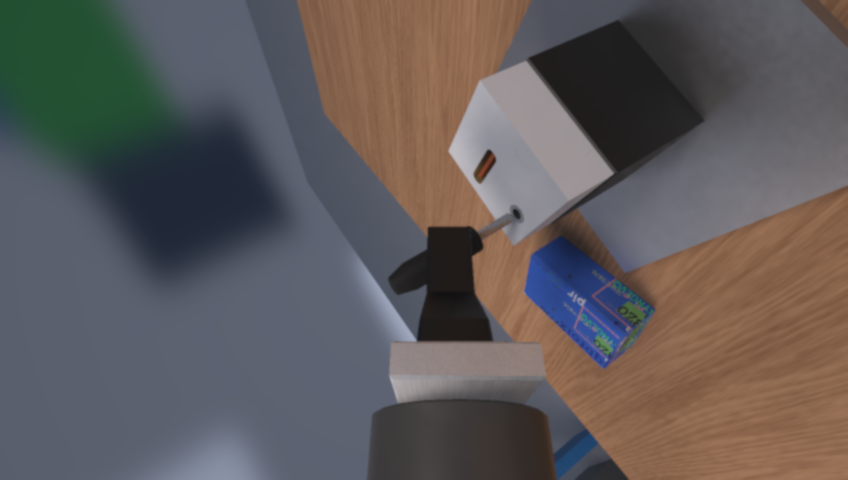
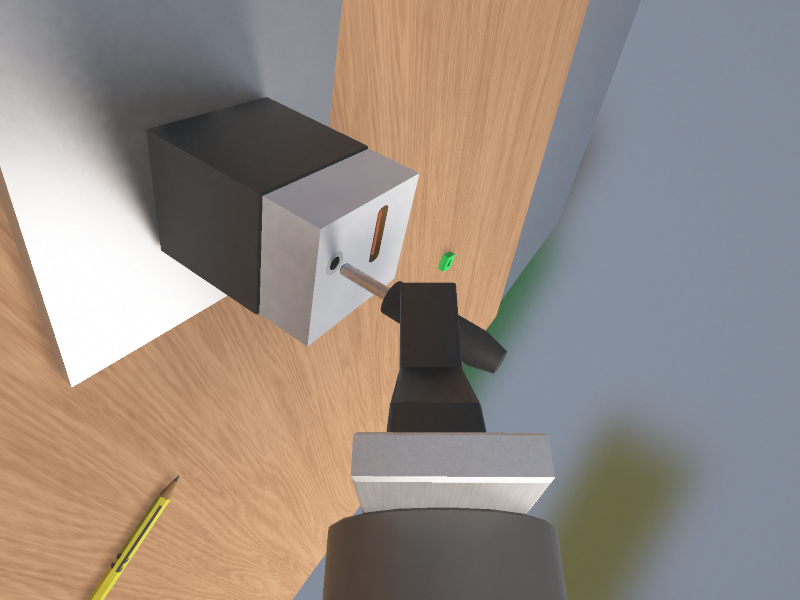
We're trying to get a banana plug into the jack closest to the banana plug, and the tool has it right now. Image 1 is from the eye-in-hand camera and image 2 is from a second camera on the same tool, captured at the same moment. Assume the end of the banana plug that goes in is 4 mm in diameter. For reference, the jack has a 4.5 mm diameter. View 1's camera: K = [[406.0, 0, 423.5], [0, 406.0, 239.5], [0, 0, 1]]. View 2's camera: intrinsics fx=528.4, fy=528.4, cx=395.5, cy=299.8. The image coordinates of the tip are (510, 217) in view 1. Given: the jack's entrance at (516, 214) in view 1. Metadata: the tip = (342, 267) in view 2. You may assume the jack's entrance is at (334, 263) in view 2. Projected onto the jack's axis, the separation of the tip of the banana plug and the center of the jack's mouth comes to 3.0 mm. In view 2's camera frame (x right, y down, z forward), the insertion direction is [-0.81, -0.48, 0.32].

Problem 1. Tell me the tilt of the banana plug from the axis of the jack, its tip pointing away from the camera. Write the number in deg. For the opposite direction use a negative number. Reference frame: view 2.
0
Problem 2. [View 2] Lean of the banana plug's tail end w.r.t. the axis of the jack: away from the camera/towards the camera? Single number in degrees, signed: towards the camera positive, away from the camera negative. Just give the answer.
0
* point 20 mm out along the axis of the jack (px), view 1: (476, 237)
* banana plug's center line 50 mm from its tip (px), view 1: (401, 281)
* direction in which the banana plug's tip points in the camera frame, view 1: [0.82, -0.46, 0.32]
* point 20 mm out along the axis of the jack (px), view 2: (388, 295)
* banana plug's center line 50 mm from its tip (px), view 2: (488, 355)
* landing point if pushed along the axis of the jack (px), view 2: (335, 263)
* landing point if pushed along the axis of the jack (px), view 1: (516, 213)
